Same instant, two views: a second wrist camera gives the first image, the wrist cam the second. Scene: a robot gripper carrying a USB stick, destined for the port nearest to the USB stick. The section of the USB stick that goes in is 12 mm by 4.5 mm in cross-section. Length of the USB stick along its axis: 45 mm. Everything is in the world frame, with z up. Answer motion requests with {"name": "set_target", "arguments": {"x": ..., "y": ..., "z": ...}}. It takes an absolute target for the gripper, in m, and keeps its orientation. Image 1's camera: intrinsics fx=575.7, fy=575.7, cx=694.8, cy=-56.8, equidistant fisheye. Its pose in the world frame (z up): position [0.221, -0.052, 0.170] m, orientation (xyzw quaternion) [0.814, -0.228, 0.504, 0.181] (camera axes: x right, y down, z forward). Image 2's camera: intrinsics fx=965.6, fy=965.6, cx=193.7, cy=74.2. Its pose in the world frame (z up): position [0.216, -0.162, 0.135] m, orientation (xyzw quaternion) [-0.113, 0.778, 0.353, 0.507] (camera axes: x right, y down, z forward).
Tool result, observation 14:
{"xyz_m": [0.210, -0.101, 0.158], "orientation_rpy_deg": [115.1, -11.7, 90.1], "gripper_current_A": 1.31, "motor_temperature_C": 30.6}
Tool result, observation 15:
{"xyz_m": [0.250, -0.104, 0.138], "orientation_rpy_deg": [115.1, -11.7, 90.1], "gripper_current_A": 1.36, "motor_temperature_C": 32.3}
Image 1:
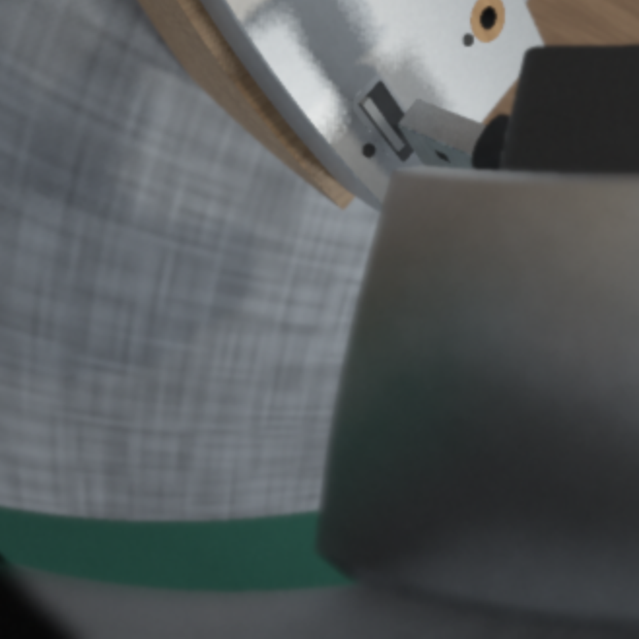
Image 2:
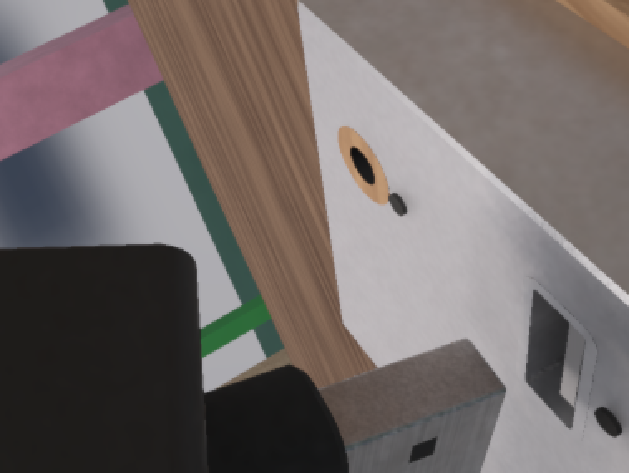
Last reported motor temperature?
32.3 C

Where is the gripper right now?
[0.250, -0.104, 0.138]

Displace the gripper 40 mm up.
{"name": "set_target", "arguments": {"x": 0.250, "y": -0.104, "z": 0.178}}

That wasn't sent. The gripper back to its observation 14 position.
{"name": "set_target", "arguments": {"x": 0.210, "y": -0.101, "z": 0.158}}

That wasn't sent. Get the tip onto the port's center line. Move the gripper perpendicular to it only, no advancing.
{"name": "set_target", "arguments": {"x": 0.250, "y": -0.104, "z": 0.138}}
